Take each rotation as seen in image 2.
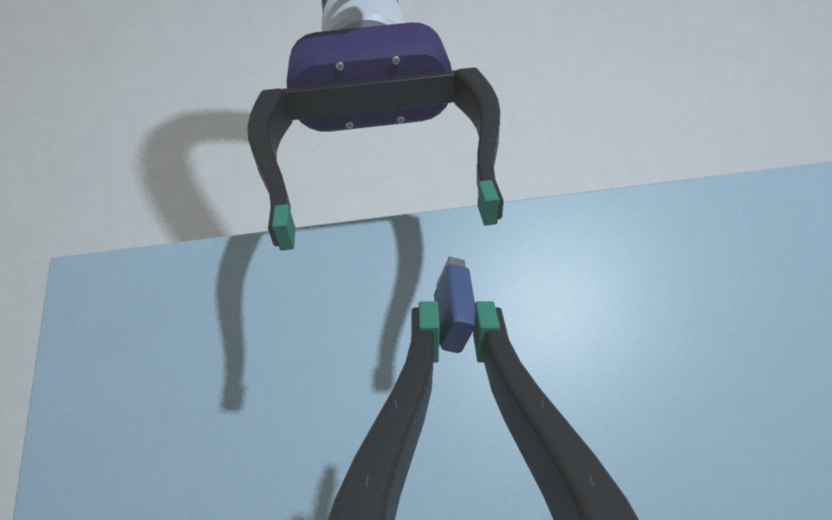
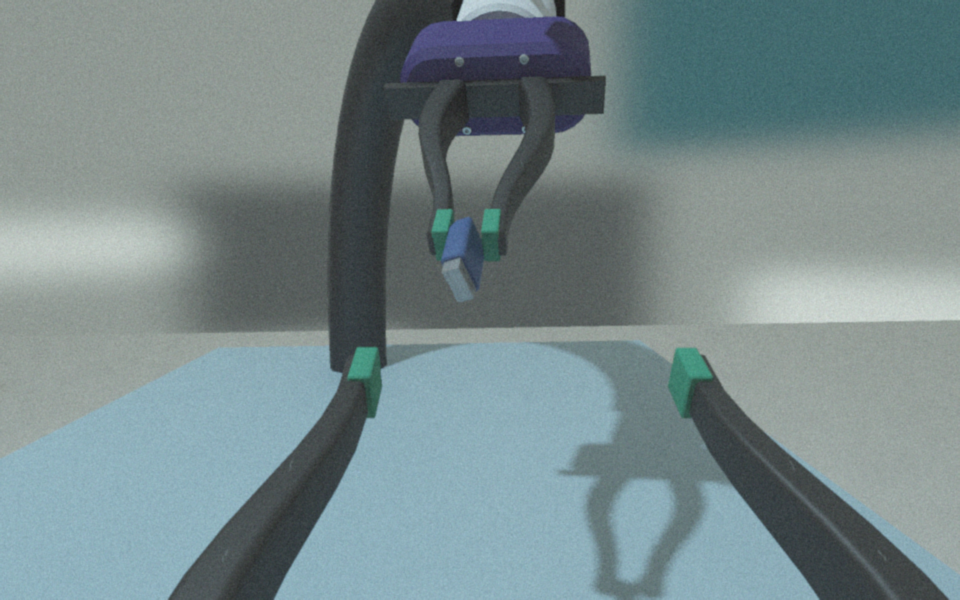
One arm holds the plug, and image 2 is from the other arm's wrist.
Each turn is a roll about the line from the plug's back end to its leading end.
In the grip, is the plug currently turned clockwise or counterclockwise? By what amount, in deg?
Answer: Counterclockwise, 18.1 deg
